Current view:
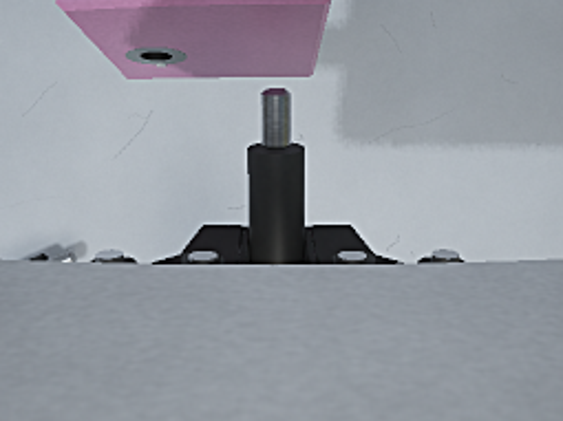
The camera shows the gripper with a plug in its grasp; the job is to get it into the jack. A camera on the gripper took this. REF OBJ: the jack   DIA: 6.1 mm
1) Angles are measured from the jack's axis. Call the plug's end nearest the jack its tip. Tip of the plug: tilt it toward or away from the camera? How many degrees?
Away, 21.0°
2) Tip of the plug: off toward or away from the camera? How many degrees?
Toward, 21.0°
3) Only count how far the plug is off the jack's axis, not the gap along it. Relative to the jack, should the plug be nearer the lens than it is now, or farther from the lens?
Farther
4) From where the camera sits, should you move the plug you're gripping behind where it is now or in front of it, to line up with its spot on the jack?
Behind
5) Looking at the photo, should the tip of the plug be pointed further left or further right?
It should be pointed further right.
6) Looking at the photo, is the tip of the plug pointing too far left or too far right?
It's pointing too far left.
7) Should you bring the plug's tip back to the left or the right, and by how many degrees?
The right, 2.4°
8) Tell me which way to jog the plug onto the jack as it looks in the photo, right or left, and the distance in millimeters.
Left, 22.4 millimeters
